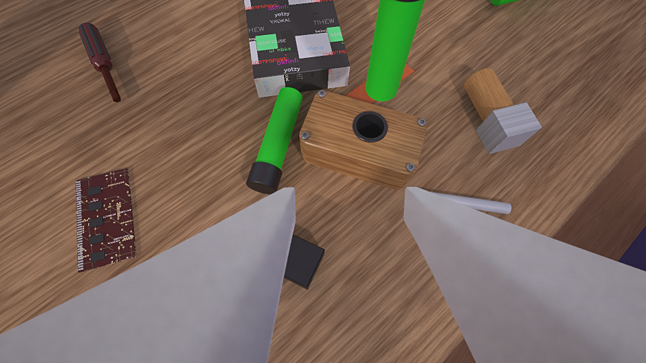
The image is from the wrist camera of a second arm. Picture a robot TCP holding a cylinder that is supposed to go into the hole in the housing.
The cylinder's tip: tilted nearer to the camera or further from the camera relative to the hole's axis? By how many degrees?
Nearer, 1°
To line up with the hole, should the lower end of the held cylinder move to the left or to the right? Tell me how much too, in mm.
0 mm
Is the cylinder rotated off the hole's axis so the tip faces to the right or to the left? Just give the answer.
Right
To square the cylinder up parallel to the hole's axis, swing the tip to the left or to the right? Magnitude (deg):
Left, 2°
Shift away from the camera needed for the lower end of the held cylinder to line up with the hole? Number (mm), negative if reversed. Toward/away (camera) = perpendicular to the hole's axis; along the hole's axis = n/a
-5
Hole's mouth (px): [370, 125]
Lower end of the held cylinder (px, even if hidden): [381, 90]
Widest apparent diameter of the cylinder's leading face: 26 px
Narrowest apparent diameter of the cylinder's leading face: 21 px
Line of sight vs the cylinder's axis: 40°
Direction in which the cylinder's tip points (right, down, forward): [0.01, 0.40, 0.92]
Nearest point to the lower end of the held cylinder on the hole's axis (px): [379, 95]
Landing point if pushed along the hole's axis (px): [372, 120]
